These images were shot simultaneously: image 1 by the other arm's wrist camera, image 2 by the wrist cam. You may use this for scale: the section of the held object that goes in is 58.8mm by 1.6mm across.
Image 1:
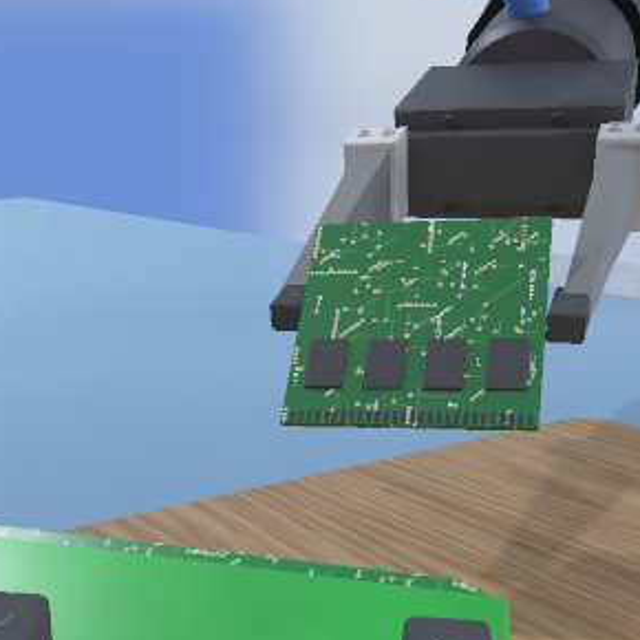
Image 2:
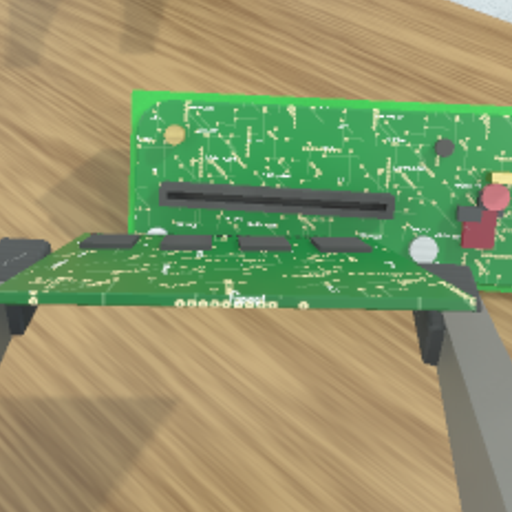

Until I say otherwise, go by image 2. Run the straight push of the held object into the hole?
No. Tilt the held object's rear end 5 degrees left and 3 degrees down in the image, pivoting on its leading end. Shift the held object 9.4 mm right and 2.1 mm up in the image. Then push it straight in.
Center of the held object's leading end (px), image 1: (405, 427)
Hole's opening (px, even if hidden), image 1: (313, 594)
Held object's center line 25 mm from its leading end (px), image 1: (416, 341)
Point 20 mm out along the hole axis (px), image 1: (335, 517)
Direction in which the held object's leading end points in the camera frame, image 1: [-0.19, 0.87, -0.45]
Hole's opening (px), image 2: (275, 201)
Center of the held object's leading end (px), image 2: (226, 238)
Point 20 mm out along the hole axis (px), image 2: (274, 211)
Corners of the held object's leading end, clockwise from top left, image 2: (88, 232), (363, 237), (363, 244), (88, 240)
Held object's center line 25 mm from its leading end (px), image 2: (227, 255)
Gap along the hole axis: 48.5 mm
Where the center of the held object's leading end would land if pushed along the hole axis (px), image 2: (240, 208)
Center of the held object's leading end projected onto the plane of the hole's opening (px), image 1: (358, 606)
